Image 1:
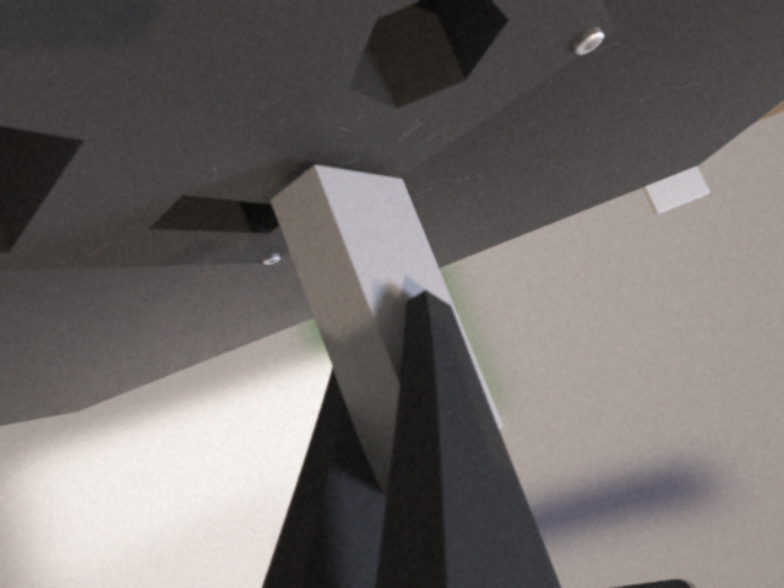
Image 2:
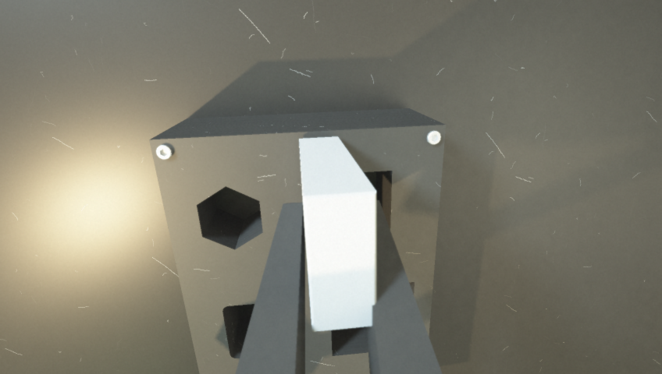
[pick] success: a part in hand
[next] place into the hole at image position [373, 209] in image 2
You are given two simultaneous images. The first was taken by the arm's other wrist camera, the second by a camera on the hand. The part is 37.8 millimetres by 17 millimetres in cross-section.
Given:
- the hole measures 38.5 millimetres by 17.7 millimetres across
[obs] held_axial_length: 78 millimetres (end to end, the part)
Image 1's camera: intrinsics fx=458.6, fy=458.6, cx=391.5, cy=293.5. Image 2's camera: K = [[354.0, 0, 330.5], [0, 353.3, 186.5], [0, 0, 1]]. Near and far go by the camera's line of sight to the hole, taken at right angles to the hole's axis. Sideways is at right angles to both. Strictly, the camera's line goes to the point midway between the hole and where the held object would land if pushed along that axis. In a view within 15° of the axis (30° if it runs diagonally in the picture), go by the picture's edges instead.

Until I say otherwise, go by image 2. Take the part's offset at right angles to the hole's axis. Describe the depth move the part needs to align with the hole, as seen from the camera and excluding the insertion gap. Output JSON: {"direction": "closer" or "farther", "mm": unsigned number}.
{"direction": "farther", "mm": 25.0}

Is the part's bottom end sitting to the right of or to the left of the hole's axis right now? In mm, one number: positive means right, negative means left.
-18.1

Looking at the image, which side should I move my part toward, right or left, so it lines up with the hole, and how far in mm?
Right, 18.1 mm

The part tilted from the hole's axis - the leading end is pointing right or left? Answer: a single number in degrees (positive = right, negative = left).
-1

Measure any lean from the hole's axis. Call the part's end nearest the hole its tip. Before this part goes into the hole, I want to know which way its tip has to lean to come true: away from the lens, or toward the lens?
Toward the lens

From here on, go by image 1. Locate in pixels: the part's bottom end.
(341, 186)

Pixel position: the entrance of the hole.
(232, 217)

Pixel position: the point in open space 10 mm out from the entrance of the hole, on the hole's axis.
(243, 250)

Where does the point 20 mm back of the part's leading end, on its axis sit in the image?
(367, 253)

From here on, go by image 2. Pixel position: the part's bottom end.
(320, 178)

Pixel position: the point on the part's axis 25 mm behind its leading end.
(324, 196)

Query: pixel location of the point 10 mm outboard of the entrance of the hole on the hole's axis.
(377, 218)

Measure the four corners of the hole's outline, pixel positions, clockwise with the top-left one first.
(354, 172), (392, 170), (390, 243), (355, 245)

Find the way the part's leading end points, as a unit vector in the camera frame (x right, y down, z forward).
[-0.10, -0.30, 0.95]

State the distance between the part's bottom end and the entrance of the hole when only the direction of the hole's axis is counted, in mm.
2.3

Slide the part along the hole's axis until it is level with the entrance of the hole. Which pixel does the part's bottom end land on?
(320, 177)

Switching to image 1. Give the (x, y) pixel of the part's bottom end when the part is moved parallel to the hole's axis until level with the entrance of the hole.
(338, 179)

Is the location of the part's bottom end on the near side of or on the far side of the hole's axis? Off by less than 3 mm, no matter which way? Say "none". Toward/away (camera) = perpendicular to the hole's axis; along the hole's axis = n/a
Near side

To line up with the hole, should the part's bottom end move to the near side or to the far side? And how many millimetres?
3.7 mm to the far side
